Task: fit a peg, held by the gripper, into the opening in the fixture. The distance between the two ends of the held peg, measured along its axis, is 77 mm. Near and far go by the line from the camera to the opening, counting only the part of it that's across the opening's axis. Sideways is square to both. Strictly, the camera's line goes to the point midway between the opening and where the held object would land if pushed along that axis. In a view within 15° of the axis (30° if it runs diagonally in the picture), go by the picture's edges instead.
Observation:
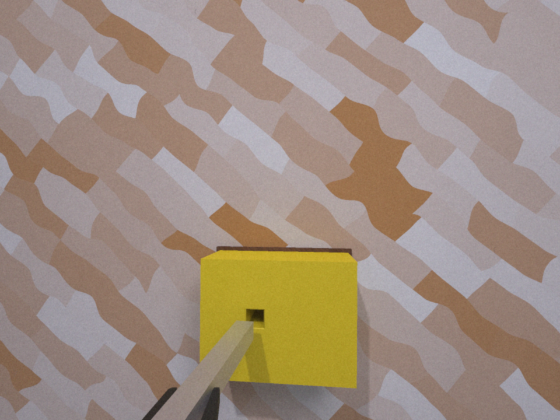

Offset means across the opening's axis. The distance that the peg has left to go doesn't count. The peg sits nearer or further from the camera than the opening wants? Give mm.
Further, 4.3 mm.
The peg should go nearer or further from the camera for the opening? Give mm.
Nearer, 4.3 mm.
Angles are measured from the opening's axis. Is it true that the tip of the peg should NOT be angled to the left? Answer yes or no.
no
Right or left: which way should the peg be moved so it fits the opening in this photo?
right
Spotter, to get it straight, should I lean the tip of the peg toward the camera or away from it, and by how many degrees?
Away from the camera, 2.1°
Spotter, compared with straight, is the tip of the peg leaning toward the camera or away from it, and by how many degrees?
Toward the camera, 2.1°
